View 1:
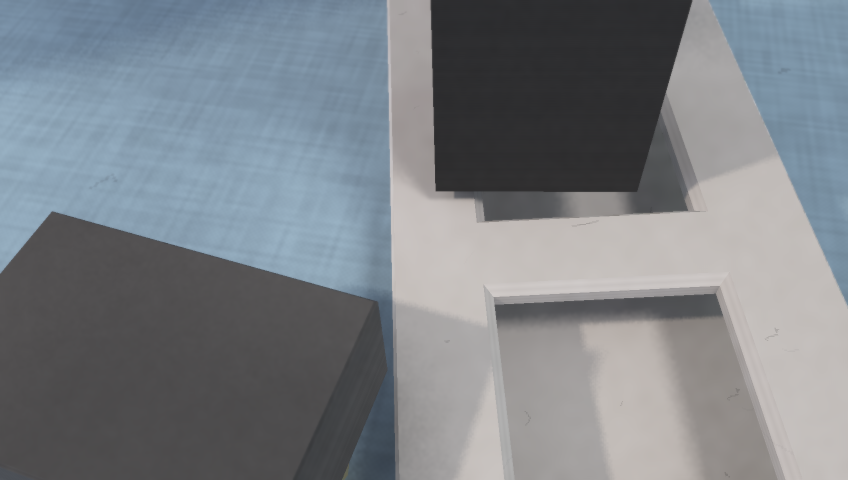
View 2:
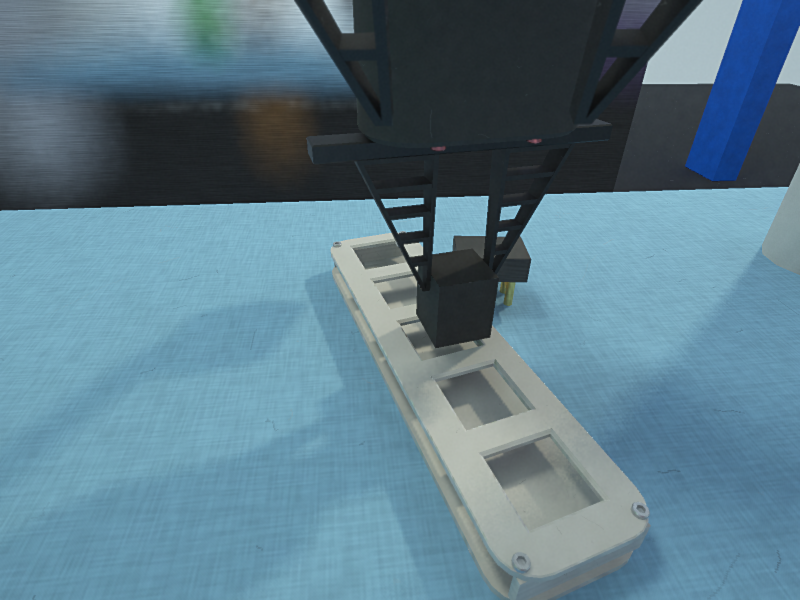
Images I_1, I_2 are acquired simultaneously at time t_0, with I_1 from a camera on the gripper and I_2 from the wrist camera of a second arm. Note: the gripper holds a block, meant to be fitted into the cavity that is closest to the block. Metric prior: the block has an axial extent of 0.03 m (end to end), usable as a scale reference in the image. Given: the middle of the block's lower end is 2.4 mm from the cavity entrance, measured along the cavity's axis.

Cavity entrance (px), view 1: (573, 135)
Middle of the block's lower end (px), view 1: (530, 122)
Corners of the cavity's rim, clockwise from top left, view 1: (468, 76), (649, 67), (696, 204), (485, 215)
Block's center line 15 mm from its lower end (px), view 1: (540, 30)
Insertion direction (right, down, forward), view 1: [0.03, 0.61, 0.79]
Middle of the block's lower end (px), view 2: (451, 325)
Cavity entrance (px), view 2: (438, 332)
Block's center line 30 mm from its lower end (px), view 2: (457, 267)
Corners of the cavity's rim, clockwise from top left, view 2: (399, 321), (452, 309), (480, 344), (422, 358)
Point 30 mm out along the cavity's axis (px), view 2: (442, 274)
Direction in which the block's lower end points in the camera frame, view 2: [-0.02, 0.84, 0.54]
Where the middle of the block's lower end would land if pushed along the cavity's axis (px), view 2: (451, 329)
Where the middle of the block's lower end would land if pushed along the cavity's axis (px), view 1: (528, 135)

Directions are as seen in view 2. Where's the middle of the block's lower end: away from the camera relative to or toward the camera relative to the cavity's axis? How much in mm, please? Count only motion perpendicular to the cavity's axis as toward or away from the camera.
Away, 3 mm

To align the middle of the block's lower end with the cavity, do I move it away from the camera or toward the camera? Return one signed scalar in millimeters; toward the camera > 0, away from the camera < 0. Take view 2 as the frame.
+3

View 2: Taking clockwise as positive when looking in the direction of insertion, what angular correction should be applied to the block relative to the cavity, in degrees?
-4°

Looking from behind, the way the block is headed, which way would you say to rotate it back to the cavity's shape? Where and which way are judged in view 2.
Counterclockwise.

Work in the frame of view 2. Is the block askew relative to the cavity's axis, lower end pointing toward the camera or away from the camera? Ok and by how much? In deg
0 deg
